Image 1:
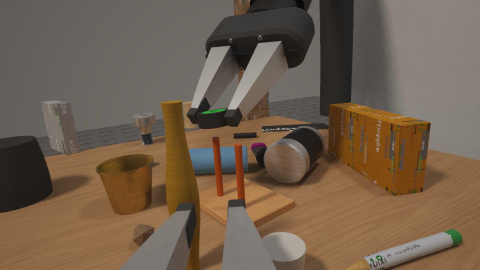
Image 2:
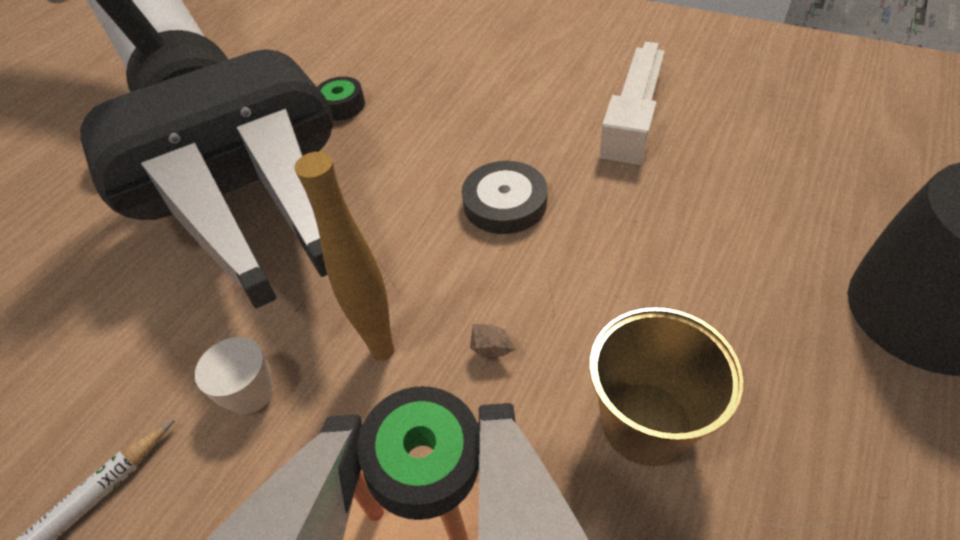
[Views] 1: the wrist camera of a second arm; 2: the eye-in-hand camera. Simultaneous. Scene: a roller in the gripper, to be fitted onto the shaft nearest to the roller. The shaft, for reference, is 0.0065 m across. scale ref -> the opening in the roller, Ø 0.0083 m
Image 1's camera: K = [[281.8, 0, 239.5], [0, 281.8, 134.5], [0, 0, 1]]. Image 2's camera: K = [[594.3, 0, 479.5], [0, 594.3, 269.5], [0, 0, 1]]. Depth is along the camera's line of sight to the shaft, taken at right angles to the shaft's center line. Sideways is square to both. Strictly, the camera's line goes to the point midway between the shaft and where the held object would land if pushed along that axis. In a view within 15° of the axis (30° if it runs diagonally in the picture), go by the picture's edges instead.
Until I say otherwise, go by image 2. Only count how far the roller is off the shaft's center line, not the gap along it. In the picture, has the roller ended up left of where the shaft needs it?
Yes
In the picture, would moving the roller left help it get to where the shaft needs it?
No
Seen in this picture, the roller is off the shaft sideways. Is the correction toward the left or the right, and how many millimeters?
Toward the right, 2 mm
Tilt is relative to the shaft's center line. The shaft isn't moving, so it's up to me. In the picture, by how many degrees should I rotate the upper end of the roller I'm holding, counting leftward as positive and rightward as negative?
5°
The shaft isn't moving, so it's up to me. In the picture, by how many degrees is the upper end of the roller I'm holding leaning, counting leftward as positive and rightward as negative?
-5°
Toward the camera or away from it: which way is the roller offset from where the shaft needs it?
Away
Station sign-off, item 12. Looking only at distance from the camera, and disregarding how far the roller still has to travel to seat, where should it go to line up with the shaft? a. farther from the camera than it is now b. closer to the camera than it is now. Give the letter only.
b
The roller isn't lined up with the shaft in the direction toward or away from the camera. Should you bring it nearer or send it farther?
Nearer
